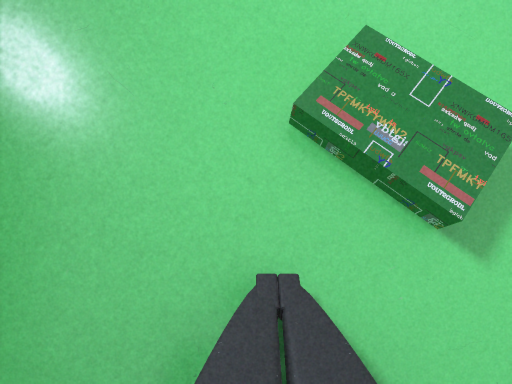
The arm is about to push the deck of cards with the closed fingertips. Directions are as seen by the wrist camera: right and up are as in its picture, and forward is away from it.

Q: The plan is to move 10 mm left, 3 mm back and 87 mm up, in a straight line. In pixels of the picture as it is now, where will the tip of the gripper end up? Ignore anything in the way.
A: [252, 59]

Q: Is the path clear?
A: Yes.
